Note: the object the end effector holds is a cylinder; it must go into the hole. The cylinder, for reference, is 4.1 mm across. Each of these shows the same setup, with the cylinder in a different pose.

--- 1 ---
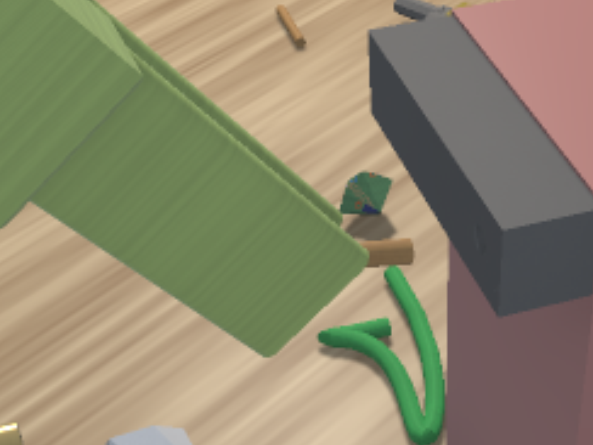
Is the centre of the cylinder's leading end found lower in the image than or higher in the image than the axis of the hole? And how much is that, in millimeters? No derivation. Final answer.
0.5 mm higher
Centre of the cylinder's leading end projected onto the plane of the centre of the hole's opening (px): (476, 236)

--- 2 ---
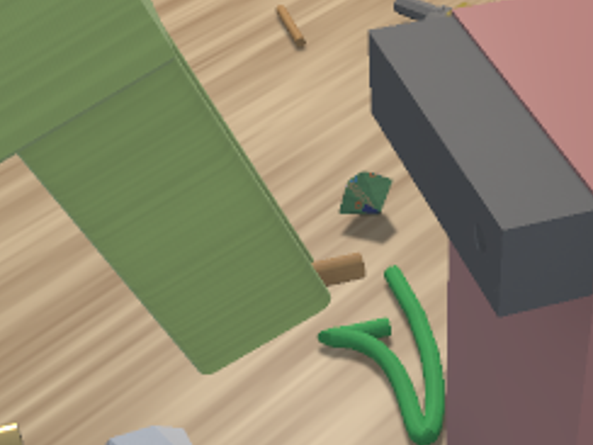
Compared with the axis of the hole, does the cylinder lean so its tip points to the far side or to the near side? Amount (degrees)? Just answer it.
0°
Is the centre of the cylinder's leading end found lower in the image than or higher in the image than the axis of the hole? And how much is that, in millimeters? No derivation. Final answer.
0.0 mm
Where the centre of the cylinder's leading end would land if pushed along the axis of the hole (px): (479, 239)

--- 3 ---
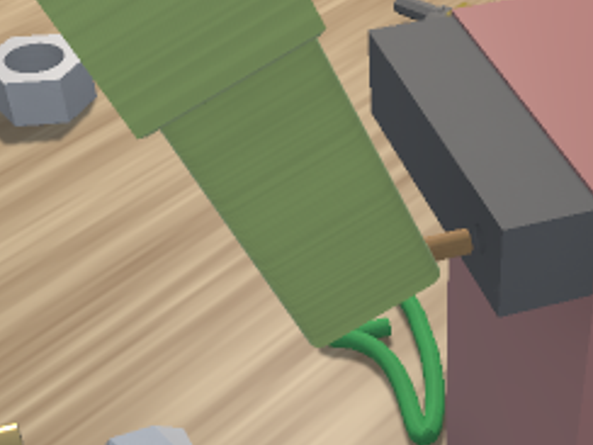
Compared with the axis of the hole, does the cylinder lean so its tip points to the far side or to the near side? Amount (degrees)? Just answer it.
0°
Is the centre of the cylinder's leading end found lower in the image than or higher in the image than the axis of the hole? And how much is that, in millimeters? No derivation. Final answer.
0.1 mm higher
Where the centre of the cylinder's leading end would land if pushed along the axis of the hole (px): (479, 238)
